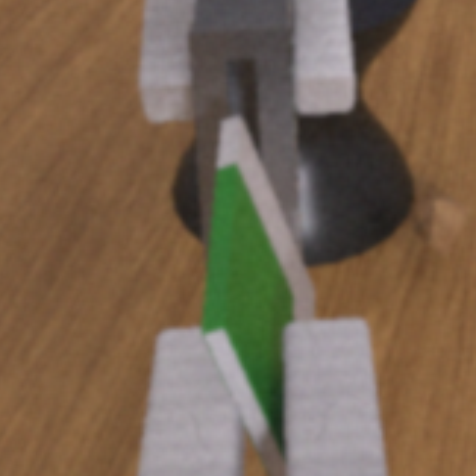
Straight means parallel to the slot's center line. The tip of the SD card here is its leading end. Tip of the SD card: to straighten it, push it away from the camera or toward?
Away
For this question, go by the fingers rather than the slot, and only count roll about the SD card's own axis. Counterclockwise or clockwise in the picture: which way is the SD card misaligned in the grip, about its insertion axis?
counterclockwise
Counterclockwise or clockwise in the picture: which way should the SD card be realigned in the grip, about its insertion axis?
clockwise
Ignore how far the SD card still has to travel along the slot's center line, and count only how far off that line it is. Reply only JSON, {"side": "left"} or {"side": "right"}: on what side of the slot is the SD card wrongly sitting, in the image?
{"side": "right"}
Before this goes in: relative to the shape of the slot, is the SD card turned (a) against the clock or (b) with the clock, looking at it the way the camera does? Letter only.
a
